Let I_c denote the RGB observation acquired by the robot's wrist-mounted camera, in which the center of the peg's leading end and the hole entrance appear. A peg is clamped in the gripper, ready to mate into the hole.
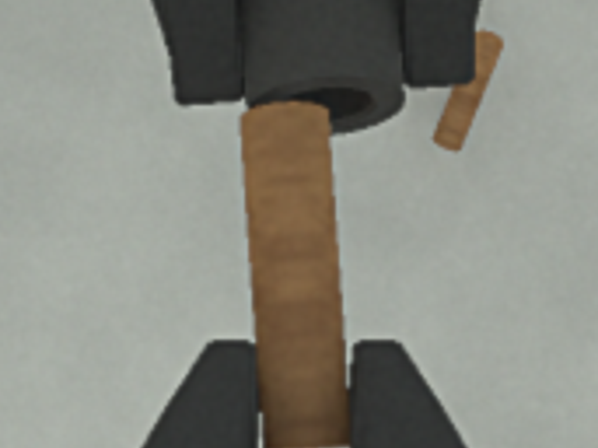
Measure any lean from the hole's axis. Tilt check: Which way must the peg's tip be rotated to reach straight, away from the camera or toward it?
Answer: The tip must be rotated 3.8° away from the camera.

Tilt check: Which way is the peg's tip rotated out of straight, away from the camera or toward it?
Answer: The tip is rotated 3.8° toward the camera.

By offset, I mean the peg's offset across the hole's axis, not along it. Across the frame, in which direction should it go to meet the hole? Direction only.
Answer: right

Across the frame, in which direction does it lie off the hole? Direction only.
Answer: left
